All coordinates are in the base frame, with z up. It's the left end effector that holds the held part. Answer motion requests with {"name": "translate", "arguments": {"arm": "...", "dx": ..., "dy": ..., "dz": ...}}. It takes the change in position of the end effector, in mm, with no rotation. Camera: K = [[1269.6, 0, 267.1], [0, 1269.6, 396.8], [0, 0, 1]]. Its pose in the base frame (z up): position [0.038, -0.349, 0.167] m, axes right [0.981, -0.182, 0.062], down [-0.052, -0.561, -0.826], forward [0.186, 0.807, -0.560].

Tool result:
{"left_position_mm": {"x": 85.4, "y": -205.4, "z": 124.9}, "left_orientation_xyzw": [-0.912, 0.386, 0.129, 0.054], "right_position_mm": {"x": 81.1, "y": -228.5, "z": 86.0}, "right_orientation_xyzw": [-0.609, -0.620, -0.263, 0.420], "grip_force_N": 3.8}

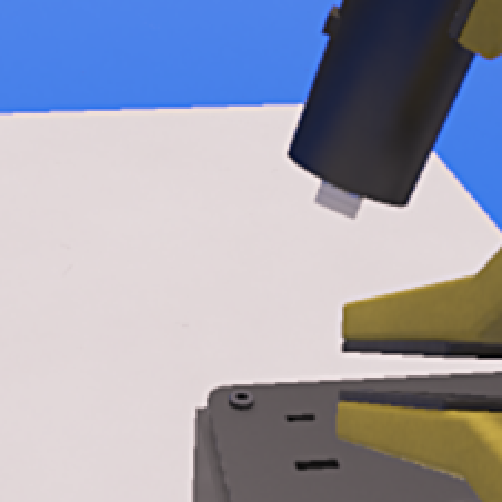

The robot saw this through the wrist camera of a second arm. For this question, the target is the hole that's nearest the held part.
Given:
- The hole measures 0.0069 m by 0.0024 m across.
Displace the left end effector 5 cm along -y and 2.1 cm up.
{"name": "translate", "arguments": {"arm": "left", "dx": 0.0, "dy": -50.0, "dz": 21.0}}
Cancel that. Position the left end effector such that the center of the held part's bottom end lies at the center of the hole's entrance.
{"name": "translate", "arguments": {"arm": "left", "dx": 1.4, "dy": 0.4, "dz": -43.8}}
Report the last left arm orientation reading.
[-0.912, 0.386, 0.129, 0.054]
